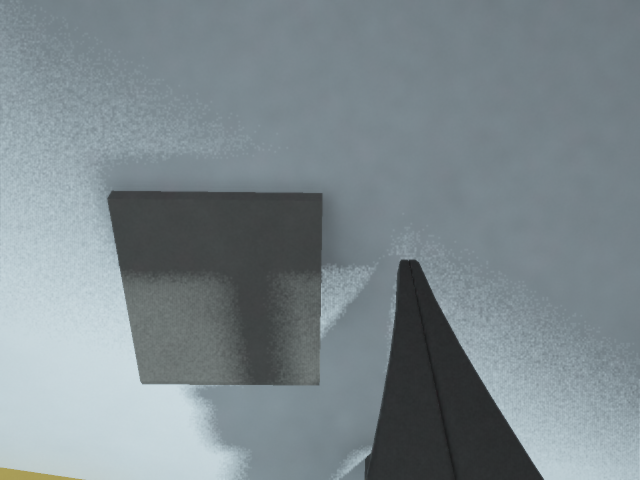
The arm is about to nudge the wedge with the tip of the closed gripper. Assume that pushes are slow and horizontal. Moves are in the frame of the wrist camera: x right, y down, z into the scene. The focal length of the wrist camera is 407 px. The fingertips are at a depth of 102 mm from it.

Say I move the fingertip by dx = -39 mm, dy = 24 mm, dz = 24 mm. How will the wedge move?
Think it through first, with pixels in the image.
The push goes from [407, 264] to [264, 336].
In the image, it goes mostly left.
The center of mass is at [230, 299].
The push's line passes below the center of mass.
Pushing left, below the center of mass, turns it clockwise.
Answer: It slides, and turns clockwise by about 35° (seen from above).

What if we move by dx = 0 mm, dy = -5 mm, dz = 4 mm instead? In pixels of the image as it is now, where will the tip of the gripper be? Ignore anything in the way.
[403, 244]
